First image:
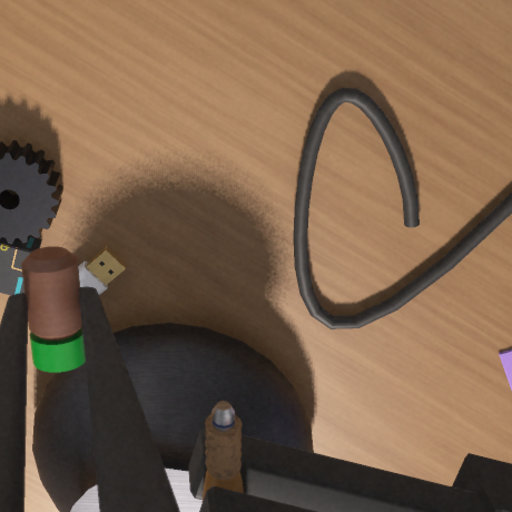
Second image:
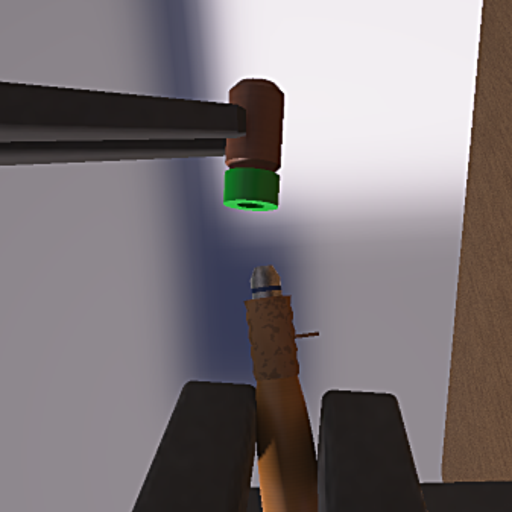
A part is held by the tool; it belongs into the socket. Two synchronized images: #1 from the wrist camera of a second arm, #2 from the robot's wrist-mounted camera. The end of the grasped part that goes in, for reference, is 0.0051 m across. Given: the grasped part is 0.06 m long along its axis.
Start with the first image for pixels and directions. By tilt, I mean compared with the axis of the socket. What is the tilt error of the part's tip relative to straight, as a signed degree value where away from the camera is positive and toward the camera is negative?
-11°

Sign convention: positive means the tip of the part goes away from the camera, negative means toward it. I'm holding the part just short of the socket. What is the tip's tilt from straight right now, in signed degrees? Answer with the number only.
-11

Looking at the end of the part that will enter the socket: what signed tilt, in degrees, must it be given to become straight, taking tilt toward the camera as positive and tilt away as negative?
-11°

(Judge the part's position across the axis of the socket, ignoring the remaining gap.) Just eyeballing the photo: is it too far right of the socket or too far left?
It's too far right.

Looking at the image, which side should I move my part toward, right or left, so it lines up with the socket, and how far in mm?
Left, 34 mm

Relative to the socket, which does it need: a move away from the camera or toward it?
toward
